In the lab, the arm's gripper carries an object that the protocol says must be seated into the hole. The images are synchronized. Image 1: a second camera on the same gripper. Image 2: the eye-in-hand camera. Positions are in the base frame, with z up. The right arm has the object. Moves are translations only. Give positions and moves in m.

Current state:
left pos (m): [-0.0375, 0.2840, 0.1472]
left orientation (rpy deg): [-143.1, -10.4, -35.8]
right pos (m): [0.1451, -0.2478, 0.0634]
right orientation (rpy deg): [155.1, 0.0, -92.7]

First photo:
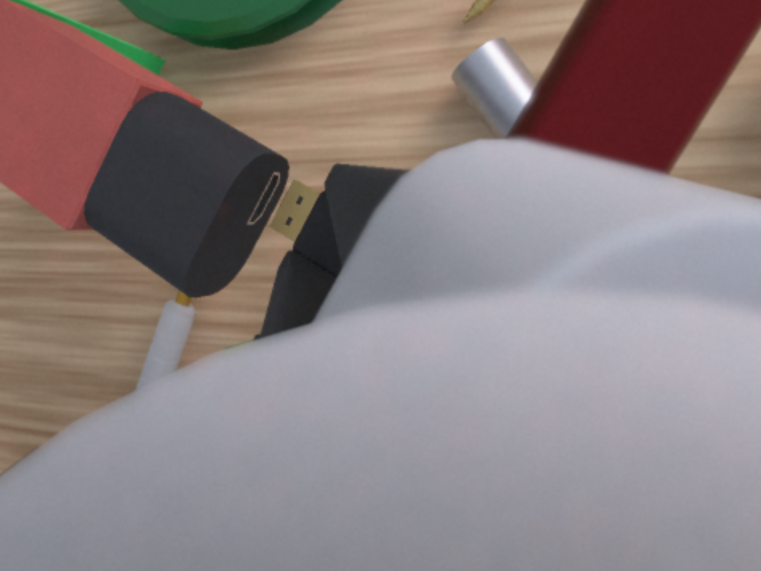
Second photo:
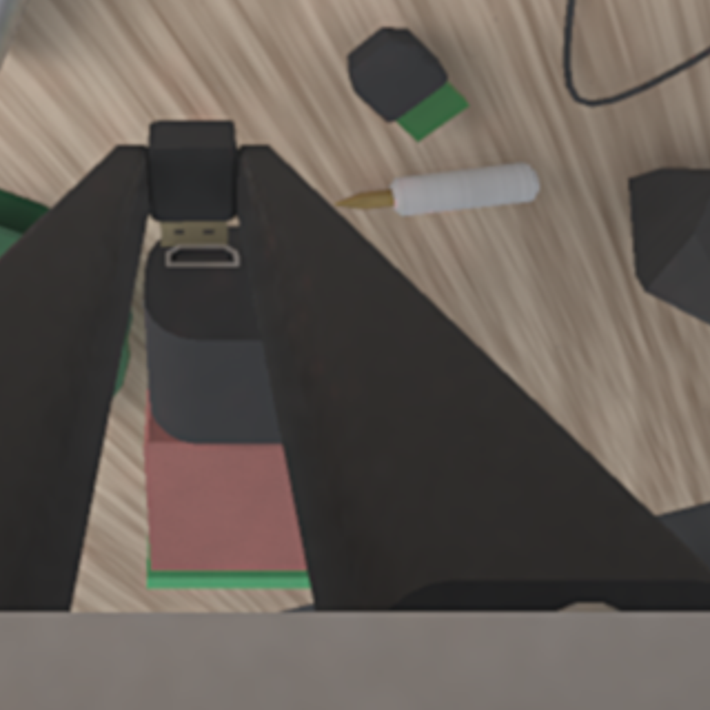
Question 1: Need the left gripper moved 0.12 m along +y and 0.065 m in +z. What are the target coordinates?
[-0.0375, 0.4040, 0.2122]
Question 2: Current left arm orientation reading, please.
[-143.1, -10.4, -35.8]
